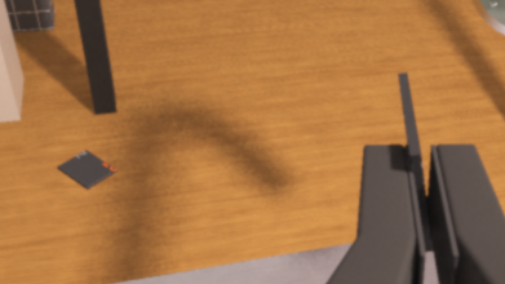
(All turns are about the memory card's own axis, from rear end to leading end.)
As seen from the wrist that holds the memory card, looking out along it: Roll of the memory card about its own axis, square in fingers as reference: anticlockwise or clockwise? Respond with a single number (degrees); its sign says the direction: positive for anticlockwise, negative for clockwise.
9
